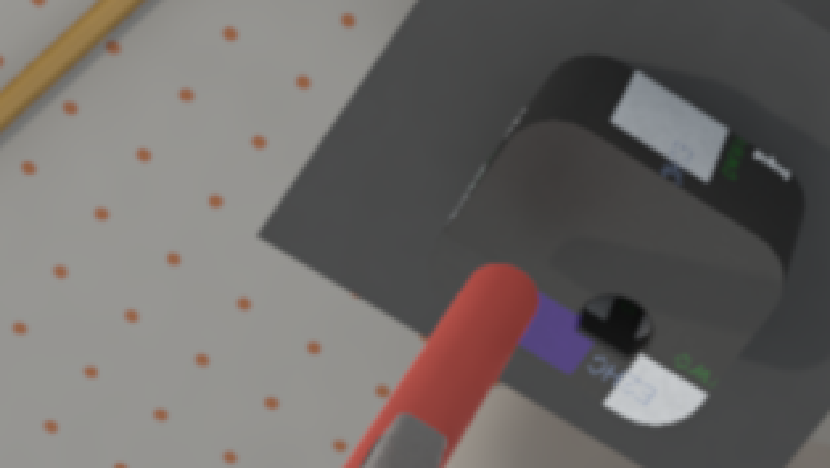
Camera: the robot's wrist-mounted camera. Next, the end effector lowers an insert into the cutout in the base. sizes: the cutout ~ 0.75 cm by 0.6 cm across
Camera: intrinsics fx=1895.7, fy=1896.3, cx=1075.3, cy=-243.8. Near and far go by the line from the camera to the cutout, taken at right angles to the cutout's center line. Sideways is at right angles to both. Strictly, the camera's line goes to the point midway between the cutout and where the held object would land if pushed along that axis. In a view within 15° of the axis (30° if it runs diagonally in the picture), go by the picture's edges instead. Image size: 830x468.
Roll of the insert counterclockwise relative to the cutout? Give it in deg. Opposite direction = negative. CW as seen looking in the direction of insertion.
-2
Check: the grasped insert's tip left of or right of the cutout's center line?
Left
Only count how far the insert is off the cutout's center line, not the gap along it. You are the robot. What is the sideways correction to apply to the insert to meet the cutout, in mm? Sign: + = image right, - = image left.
+11.5 mm
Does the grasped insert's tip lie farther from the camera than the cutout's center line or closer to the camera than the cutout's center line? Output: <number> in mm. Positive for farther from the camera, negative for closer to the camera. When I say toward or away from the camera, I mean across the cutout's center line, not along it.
-4.2
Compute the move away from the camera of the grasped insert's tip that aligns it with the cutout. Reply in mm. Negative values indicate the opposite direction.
4.2
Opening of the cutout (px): x=614, y=329
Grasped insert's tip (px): x=502, y=296
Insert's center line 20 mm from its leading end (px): x=427, y=415
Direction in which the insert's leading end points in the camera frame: [0.04, -0.25, 0.97]
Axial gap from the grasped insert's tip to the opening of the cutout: 8.0 mm
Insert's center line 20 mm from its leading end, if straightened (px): x=436, y=421
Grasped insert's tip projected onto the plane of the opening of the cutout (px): x=525, y=253
